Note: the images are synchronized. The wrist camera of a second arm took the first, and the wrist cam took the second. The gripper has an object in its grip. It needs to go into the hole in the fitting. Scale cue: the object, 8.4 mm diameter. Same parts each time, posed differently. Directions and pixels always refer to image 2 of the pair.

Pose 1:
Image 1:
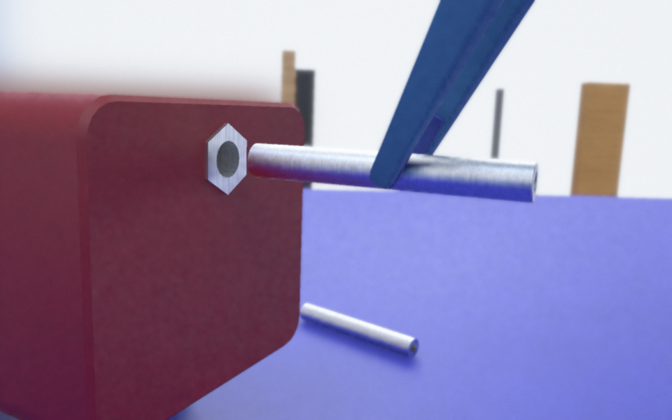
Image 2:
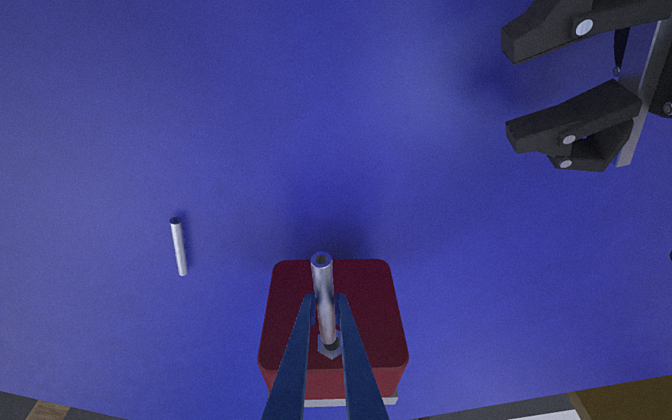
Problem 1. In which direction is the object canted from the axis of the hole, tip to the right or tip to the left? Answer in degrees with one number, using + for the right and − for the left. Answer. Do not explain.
2

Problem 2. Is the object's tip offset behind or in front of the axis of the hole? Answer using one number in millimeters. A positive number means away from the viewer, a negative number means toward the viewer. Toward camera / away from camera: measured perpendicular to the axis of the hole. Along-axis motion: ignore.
-0.2

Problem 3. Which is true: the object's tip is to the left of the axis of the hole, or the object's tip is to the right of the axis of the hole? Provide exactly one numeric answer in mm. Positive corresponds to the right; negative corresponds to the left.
-1.7
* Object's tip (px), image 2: (328, 336)
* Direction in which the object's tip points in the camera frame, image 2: [0.03, 0.76, 0.65]

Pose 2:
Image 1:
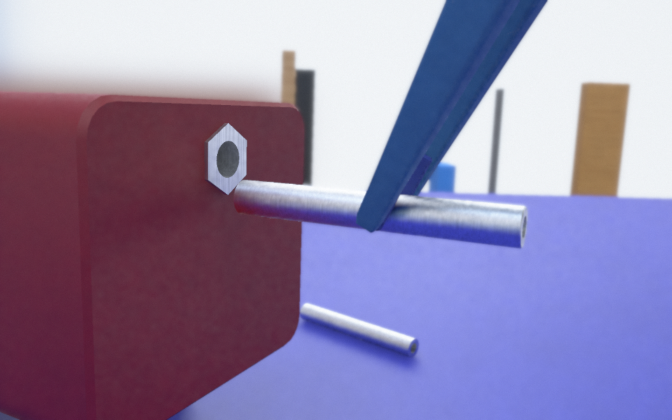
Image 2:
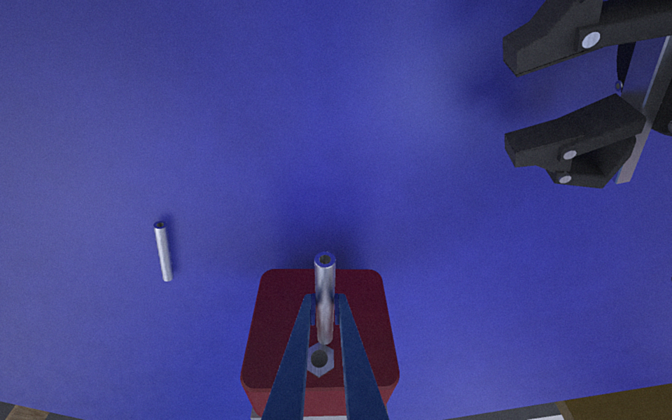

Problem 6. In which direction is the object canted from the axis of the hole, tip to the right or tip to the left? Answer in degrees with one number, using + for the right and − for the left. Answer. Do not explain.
1

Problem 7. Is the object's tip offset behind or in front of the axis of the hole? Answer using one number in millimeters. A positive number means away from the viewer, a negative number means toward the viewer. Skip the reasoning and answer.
8.6

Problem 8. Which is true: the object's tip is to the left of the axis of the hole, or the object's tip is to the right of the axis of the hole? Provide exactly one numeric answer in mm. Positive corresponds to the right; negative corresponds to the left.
2.7
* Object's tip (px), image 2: (325, 336)
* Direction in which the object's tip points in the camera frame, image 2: [-0.03, 0.76, 0.65]

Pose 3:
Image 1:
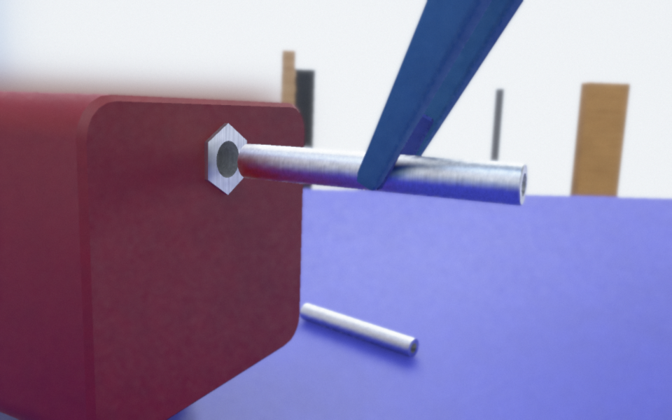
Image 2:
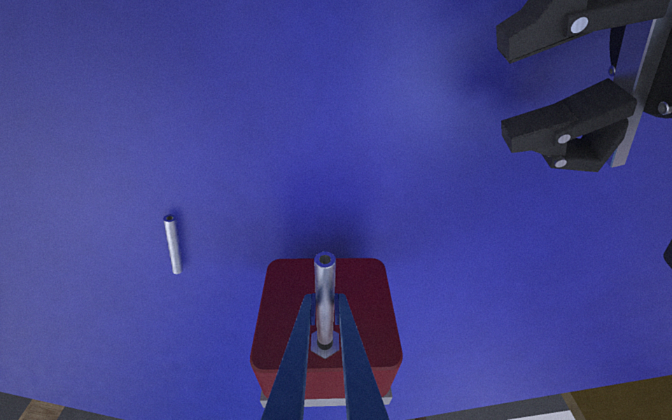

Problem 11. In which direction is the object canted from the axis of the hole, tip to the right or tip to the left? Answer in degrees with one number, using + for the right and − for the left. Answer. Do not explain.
0

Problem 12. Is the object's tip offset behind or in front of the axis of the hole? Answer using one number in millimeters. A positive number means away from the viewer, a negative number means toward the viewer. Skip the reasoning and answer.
0.0

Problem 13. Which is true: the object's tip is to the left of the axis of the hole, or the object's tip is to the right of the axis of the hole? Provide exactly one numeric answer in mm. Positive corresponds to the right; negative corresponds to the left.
0.0
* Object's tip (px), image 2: (325, 336)
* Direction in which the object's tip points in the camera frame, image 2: [-0.03, 0.76, 0.65]

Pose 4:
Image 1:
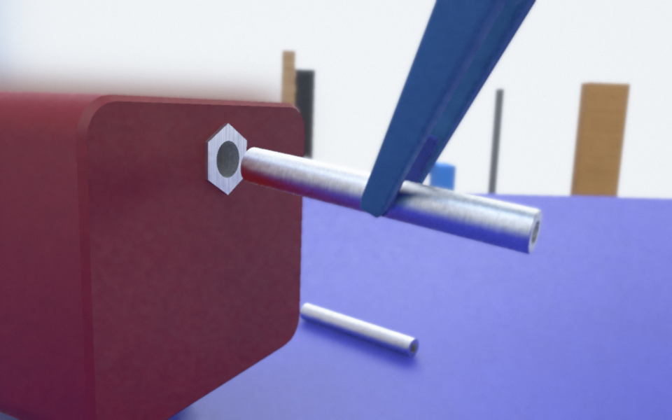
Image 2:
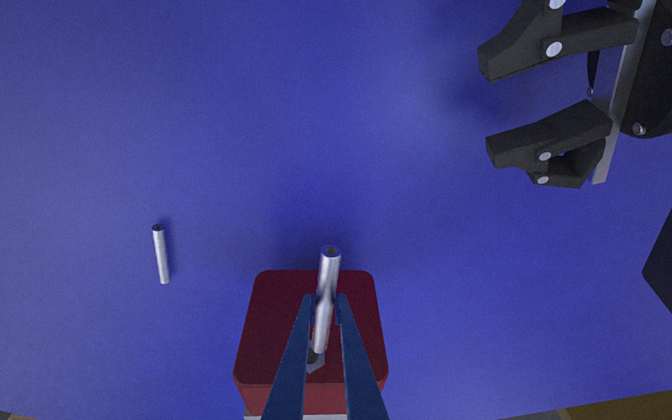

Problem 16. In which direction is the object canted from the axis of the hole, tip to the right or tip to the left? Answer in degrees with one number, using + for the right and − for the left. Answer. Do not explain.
-4

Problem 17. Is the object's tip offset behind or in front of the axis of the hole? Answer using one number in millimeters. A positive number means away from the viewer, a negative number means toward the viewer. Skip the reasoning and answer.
0.2

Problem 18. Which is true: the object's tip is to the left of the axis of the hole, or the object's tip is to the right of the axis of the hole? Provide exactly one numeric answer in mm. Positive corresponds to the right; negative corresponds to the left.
4.9
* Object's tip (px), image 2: (319, 345)
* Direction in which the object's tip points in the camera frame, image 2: [-0.10, 0.84, 0.53]

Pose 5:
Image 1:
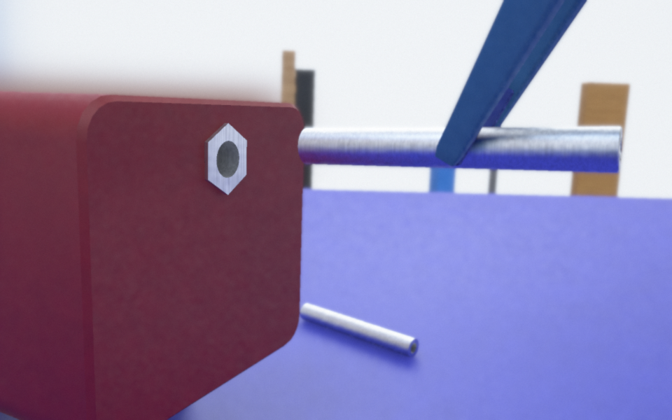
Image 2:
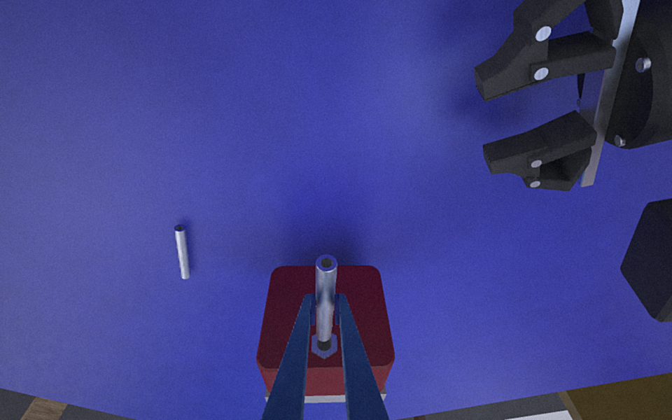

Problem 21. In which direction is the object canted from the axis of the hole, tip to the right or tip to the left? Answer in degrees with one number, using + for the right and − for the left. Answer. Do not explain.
-1

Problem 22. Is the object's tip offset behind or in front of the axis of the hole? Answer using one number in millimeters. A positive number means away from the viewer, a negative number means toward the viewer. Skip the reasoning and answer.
-4.6

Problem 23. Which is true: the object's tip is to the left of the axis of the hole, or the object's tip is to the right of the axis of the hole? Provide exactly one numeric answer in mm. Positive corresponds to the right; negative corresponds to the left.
-0.4
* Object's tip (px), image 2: (323, 333)
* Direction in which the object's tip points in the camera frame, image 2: [-0.05, 0.72, 0.69]

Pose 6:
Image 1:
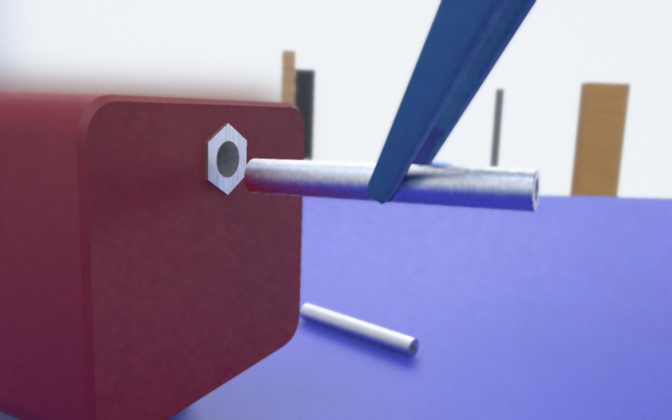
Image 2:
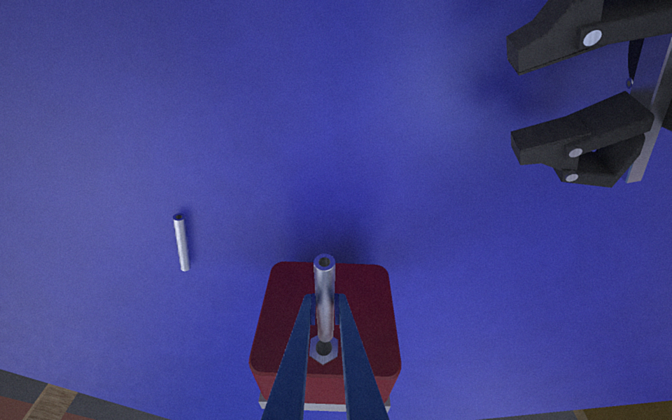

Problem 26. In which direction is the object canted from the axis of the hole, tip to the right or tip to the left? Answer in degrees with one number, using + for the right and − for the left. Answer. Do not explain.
0

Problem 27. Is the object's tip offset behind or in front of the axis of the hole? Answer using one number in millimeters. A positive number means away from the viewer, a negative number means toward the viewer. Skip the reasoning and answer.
3.3

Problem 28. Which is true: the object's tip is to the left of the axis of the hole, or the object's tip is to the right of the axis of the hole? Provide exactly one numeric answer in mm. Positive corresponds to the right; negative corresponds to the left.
1.0
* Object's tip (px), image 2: (325, 334)
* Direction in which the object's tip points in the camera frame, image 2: [-0.02, 0.73, 0.68]
